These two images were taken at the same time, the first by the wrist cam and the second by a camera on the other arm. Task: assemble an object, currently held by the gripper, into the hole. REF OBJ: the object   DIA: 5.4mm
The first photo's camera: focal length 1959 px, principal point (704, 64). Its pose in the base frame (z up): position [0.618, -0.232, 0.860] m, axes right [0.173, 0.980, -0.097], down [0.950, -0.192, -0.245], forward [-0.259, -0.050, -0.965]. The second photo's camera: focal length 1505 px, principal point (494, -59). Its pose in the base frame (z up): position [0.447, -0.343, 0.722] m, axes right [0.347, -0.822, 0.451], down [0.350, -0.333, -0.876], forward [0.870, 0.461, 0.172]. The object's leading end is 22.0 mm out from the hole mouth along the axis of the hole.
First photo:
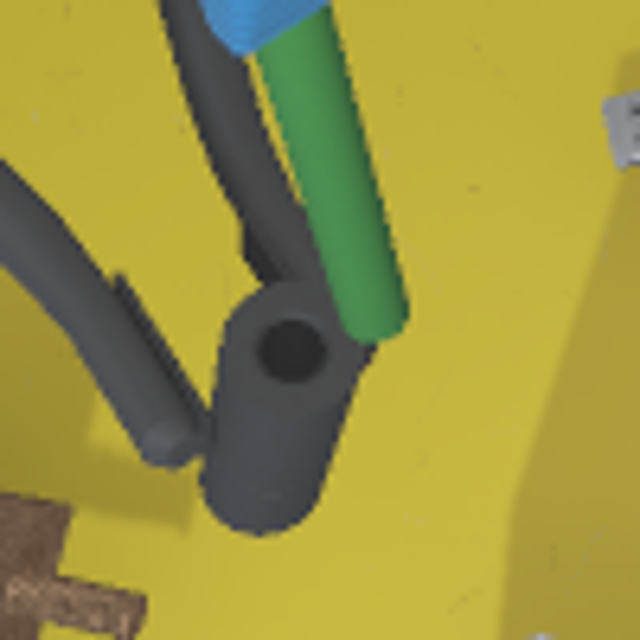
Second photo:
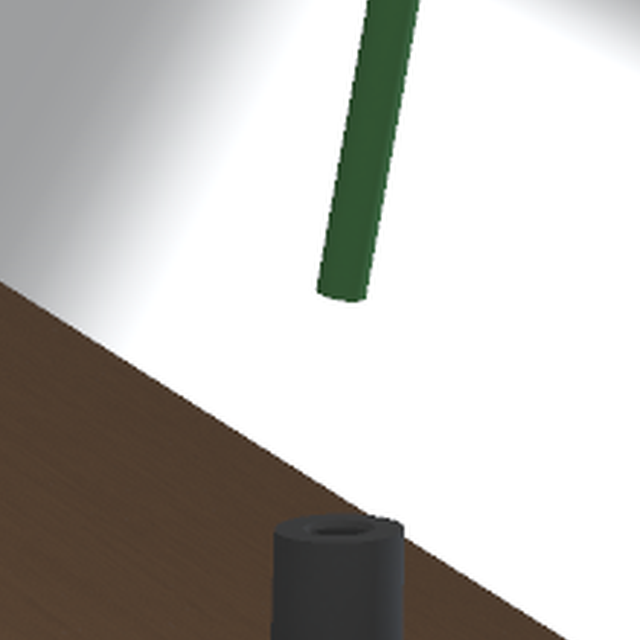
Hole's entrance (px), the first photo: (293, 347)
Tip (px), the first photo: (375, 312)
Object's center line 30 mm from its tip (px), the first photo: (313, 99)
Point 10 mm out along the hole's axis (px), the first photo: (303, 303)
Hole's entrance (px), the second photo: (339, 527)
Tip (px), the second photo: (341, 293)
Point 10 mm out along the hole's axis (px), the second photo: (342, 422)
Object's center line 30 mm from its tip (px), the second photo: (391, 14)
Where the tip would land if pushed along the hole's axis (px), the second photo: (335, 511)
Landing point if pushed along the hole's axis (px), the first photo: (344, 408)

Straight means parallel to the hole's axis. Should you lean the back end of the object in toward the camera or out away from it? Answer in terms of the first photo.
toward

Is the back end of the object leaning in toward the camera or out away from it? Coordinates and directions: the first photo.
away

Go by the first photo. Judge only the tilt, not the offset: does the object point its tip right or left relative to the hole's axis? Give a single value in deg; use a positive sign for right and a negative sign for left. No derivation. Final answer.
16

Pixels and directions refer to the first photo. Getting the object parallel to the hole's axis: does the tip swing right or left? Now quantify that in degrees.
Left, 16 deg

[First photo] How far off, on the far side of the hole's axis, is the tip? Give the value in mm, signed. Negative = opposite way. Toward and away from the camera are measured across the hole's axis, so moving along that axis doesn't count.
-4.4

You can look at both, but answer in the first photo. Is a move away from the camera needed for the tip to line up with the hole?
Yes

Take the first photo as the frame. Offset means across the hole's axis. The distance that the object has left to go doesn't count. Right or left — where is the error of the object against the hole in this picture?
Right

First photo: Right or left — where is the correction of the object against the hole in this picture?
Left
